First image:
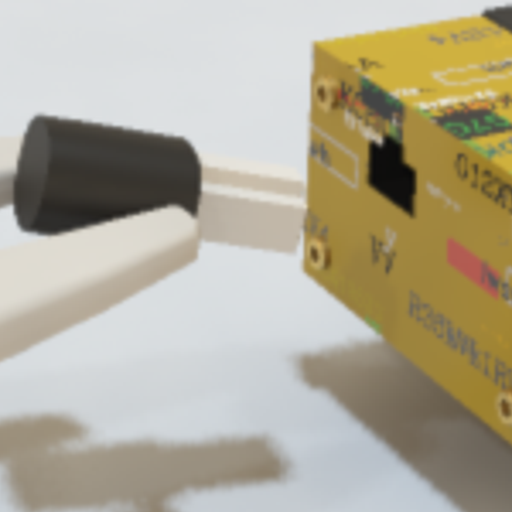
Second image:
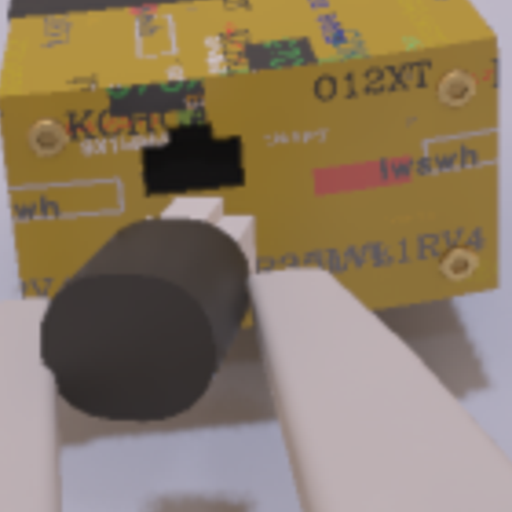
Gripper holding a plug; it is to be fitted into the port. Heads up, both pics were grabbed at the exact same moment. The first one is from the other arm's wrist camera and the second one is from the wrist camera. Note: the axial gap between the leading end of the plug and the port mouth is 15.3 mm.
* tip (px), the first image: (290, 213)
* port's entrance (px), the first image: (391, 177)
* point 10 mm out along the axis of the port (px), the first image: (326, 190)
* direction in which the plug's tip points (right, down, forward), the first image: [0.91, 0.15, 0.38]
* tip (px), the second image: (202, 244)
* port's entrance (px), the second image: (193, 166)
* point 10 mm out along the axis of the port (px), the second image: (198, 204)
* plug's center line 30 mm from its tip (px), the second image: (139, 331)
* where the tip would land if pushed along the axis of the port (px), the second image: (194, 183)
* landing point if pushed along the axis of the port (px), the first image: (390, 193)
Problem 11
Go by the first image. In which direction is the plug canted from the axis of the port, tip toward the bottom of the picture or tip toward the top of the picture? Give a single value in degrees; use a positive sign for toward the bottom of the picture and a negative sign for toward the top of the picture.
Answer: 19
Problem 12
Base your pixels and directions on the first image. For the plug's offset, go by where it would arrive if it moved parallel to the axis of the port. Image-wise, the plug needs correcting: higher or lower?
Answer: Higher
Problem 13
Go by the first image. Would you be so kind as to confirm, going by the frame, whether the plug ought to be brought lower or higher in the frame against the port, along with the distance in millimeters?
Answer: Higher, 2 mm
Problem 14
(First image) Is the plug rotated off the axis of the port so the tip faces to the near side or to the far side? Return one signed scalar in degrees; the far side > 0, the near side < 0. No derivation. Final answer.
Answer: -5
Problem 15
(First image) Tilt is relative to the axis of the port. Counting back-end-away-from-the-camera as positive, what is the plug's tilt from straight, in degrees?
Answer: 5 degrees
